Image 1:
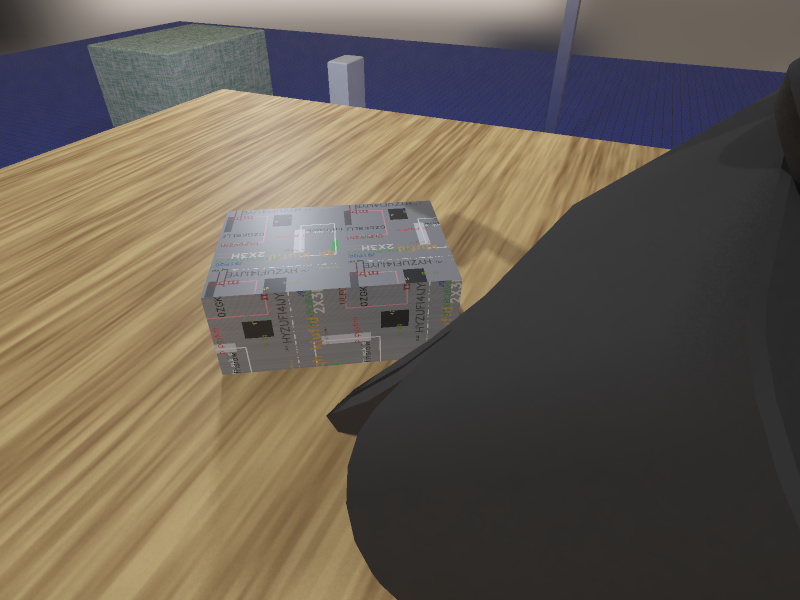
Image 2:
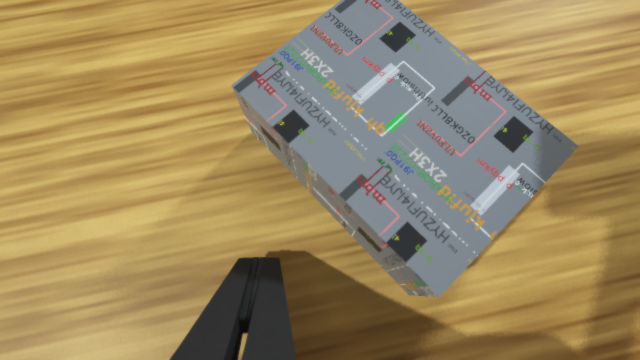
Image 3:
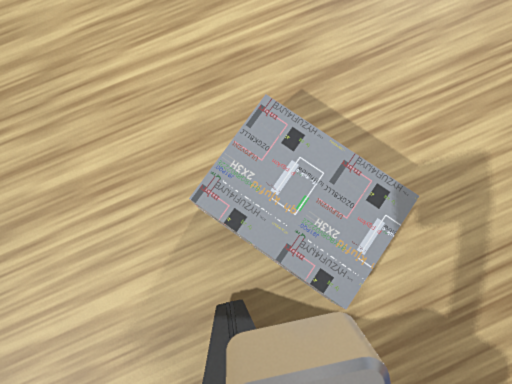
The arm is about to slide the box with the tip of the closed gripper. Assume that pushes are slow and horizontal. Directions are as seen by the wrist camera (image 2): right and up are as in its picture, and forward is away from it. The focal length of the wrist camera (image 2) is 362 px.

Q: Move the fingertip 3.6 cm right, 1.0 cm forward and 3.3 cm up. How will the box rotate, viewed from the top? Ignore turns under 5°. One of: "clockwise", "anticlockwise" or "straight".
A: straight

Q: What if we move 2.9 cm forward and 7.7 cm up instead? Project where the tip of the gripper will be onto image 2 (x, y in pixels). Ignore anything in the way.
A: (270, 82)

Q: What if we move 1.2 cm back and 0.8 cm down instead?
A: (254, 294)

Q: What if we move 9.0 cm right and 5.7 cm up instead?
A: (495, 113)
